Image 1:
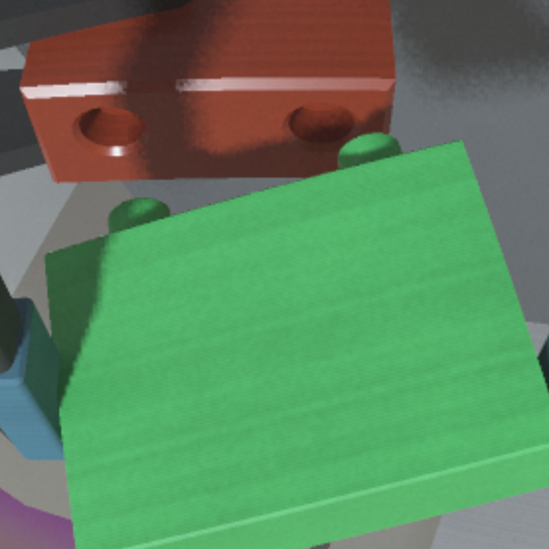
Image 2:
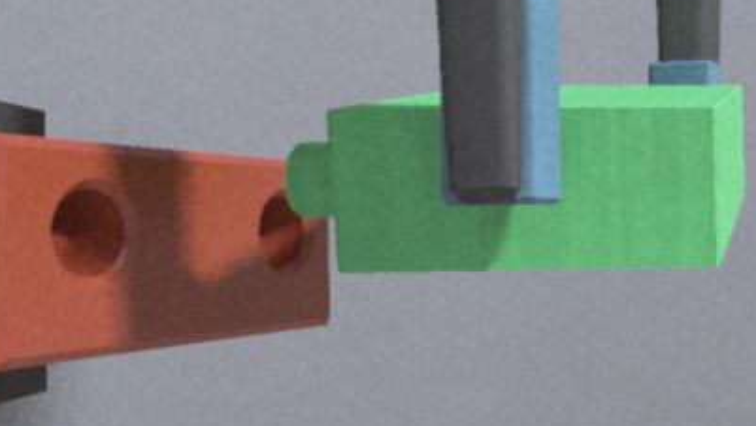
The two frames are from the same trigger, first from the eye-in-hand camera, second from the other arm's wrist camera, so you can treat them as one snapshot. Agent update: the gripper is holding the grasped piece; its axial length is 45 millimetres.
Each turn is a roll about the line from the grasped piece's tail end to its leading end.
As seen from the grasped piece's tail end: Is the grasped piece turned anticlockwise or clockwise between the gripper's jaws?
Anticlockwise
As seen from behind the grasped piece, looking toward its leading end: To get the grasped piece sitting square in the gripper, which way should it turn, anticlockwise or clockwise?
Clockwise
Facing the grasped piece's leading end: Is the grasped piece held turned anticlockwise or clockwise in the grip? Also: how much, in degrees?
10° clockwise
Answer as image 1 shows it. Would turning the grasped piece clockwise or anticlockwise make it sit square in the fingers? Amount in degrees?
10° clockwise
